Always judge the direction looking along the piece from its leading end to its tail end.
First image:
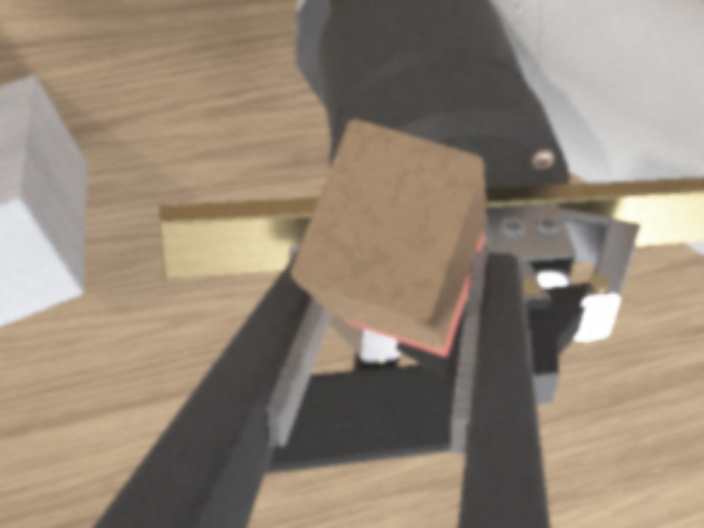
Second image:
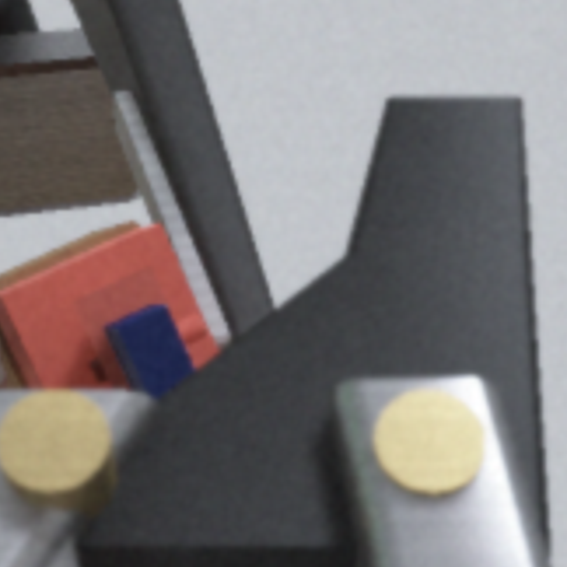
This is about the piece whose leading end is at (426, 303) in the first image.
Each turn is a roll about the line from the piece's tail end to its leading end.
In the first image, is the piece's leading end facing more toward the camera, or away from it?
away
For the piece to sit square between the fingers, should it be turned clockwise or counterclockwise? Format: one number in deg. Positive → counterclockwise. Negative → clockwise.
-15
